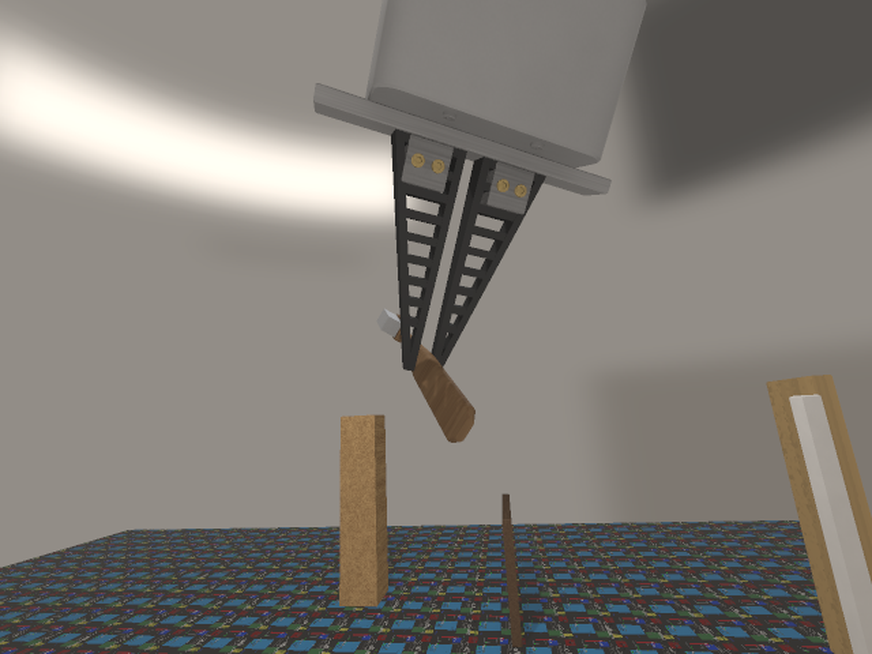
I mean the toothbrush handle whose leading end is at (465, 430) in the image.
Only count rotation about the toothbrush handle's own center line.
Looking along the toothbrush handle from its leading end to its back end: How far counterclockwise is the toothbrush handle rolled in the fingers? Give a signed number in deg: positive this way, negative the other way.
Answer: -18.7
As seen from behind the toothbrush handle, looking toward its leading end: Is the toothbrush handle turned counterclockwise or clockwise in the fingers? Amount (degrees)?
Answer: counterclockwise, 18.7°
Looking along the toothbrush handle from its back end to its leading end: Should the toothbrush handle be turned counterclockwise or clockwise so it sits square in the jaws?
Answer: clockwise
